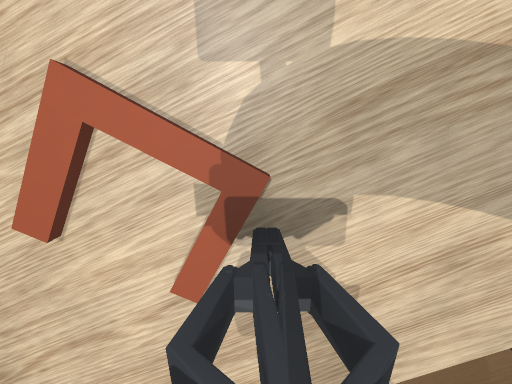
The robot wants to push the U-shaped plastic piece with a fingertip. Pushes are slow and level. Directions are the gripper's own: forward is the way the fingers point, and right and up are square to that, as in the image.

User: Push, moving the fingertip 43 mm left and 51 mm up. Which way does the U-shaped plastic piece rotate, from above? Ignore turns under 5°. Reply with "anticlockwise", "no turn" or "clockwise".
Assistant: anticlockwise

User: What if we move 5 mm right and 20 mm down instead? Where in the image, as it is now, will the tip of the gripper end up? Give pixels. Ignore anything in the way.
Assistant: [271, 265]

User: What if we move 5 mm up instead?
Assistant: [266, 235]
